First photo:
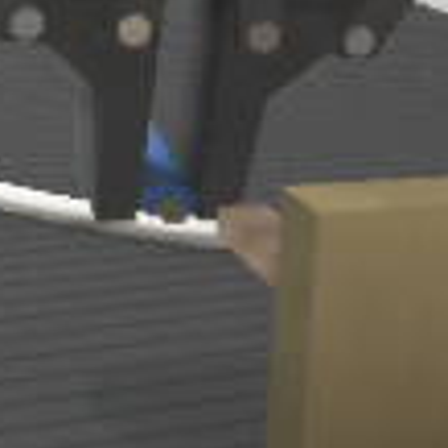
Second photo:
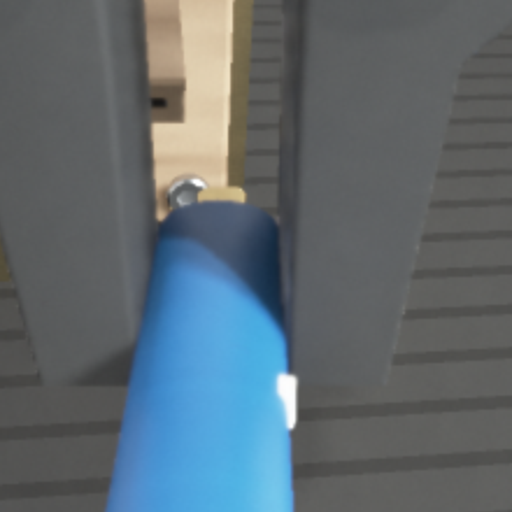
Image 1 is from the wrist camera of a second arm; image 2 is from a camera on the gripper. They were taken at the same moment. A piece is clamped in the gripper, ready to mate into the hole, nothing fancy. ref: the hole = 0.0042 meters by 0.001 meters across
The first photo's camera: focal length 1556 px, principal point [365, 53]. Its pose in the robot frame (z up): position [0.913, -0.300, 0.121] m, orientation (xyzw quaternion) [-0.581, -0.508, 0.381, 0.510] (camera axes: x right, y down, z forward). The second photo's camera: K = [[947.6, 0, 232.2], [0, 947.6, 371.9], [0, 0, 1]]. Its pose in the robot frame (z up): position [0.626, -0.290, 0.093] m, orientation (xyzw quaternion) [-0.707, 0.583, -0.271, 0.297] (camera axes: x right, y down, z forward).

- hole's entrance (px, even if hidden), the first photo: [239, 218]
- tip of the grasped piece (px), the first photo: [176, 223]
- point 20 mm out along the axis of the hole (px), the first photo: [193, 180]
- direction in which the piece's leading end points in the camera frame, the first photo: [0.33, 0.32, -0.89]
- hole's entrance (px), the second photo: [142, 103]
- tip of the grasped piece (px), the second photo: [222, 189]
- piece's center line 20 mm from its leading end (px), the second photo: [212, 320]
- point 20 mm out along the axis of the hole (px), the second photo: [144, 236]
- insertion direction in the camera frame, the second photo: [-0.07, -0.68, 0.73]
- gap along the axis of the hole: 9.0 mm
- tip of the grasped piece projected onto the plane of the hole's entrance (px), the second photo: [215, 135]
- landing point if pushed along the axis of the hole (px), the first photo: [197, 242]
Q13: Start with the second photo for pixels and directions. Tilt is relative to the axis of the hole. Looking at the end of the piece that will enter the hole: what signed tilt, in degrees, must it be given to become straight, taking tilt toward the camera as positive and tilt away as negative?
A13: 7°
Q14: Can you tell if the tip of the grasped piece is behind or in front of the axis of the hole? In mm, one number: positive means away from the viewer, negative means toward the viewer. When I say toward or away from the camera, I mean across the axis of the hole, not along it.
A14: 3.4
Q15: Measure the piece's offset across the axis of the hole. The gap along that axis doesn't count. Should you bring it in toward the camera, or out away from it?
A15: In toward the camera
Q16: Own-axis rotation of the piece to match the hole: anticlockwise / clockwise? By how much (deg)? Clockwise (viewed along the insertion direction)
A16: 2° clockwise
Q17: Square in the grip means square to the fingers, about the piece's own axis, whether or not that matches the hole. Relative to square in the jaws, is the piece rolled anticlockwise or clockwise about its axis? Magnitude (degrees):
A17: 0°
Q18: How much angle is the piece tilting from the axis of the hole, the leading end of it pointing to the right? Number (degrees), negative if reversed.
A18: 5
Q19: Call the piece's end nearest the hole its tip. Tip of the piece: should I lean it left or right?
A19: Left.
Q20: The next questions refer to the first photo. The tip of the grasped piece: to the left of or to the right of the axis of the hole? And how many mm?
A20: 6.6 mm left
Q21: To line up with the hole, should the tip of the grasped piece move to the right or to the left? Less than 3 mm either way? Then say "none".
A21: right
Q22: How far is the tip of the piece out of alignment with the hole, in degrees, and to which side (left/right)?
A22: 6 degrees, left
